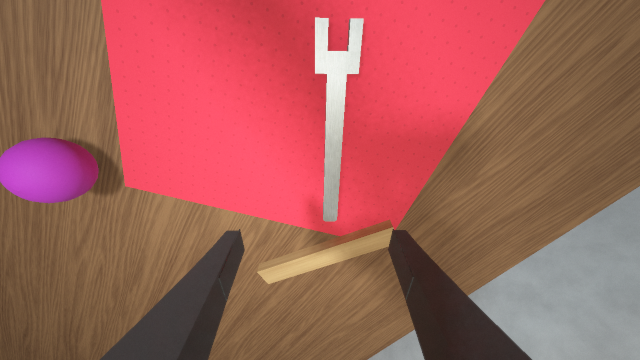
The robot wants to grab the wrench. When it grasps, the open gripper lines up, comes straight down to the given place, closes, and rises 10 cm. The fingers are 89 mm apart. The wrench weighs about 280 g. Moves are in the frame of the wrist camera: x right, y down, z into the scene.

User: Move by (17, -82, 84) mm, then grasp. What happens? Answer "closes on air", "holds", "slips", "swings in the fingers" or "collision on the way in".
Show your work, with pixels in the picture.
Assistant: Open fingertips: (289, 132) and (381, 133)
Their height above the table: 5 mm
Way in: clear.
The fingers overlap it by 5 mm from their tips.
Width at the pads: 16 mm
Once gripped, the pads press on it head-on.
Weight: about 280 g
Center of mass: (333, 132), 1 mm horizontally from the middle of where it's gripped
The pads can hold that.
Answer: holds

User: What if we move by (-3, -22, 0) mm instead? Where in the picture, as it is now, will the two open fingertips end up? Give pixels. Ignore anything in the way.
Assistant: (238, 202) and (385, 202)

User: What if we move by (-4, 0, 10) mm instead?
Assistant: (241, 235) and (379, 235)

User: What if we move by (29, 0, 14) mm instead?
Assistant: (294, 234) and (427, 233)

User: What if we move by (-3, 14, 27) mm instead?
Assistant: (250, 249) and (374, 249)

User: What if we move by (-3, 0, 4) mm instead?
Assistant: (240, 238) and (383, 237)

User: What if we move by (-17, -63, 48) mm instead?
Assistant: (241, 146) and (350, 147)

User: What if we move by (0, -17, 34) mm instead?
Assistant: (258, 204) and (376, 204)

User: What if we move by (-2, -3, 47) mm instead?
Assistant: (260, 220) and (370, 220)
